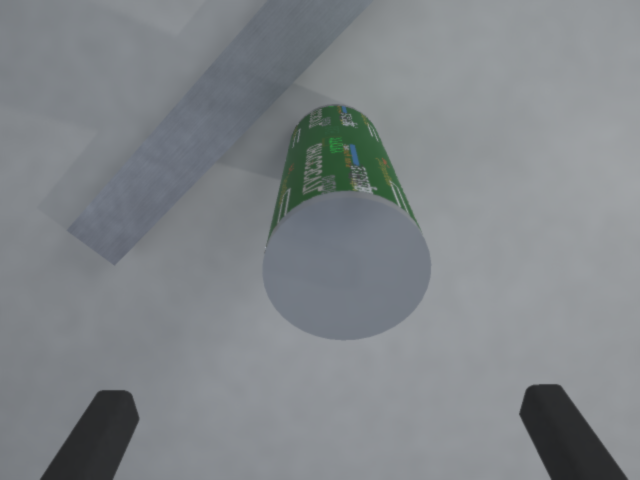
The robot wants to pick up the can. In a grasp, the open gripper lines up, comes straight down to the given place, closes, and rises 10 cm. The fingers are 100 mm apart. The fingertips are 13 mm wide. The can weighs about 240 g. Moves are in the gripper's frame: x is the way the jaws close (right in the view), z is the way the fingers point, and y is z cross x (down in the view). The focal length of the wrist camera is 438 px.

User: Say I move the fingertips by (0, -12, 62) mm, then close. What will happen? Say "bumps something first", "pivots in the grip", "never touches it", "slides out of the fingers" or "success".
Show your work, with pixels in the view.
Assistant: Open fingertips: (189, 251) and (459, 246)
Their height above the table: 109 mm
Way in: clear.
The fingers overlap it by 25 mm from their tips.
Width at the pads: 53 mm
Once gripped, the pads press on it head-on.
Weight: about 240 g
Center of mass: (338, 194), 5 mm horizontally from the middle of where it's gripped
The pads can hold that.
Answer: success

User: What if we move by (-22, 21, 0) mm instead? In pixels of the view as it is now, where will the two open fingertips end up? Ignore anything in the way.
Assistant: (74, 458) and (428, 454)

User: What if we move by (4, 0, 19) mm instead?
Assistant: (172, 355) and (509, 350)

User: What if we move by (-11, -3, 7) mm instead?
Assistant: (102, 379) and (470, 373)
